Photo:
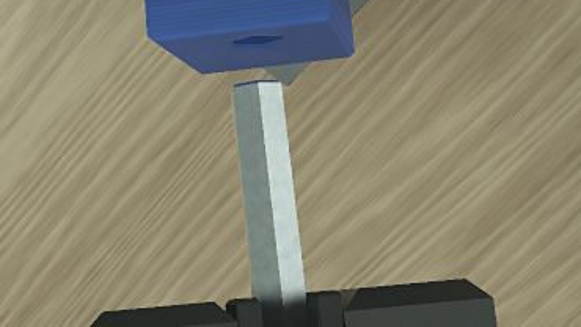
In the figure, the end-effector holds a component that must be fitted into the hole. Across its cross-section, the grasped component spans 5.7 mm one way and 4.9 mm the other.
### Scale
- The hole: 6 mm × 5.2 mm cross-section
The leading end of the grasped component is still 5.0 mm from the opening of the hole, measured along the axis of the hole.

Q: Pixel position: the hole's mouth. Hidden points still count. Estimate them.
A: [257, 42]

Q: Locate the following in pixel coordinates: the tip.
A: [255, 84]

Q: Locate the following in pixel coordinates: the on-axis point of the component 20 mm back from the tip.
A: [278, 289]

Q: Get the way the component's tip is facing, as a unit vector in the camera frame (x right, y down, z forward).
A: [-0.11, -0.95, 0.30]

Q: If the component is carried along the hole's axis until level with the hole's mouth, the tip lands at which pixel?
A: [250, 35]

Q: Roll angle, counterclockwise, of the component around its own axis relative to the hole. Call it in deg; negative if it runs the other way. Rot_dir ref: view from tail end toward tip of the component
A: -15

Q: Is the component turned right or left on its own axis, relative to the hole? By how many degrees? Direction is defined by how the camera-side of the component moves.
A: Right, 15°

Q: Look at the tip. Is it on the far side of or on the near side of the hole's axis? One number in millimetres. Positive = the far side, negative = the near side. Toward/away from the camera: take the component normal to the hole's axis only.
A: -4.0

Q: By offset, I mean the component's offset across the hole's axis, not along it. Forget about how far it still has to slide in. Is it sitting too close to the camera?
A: Yes
